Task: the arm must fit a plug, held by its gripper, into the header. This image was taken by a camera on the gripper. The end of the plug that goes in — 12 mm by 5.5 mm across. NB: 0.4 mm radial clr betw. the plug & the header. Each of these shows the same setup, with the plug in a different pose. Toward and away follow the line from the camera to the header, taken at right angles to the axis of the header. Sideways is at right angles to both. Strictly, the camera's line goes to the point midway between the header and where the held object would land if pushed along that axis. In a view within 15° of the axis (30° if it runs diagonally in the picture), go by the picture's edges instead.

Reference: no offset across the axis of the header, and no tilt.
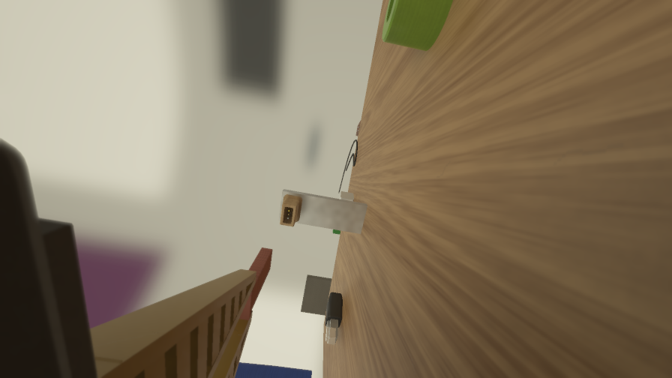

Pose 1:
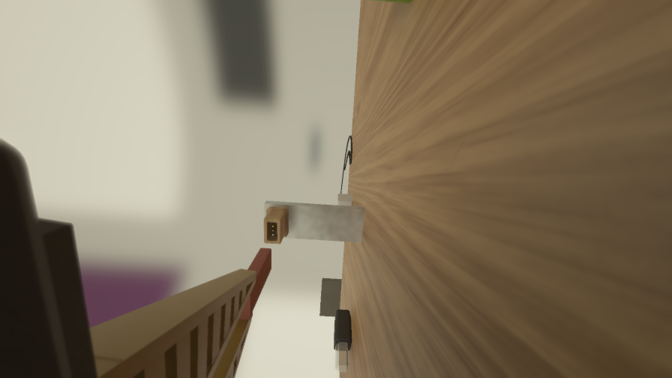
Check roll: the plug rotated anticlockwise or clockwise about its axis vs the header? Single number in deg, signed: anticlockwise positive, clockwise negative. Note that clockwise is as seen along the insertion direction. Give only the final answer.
-0.4
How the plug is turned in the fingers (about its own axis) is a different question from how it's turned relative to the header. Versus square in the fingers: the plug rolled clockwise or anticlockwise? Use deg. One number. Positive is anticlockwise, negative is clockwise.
6.3
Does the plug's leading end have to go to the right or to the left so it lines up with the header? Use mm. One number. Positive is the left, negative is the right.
3.9
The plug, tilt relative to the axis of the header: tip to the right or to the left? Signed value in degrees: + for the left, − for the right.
-0.3
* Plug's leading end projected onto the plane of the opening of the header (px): (279, 232)
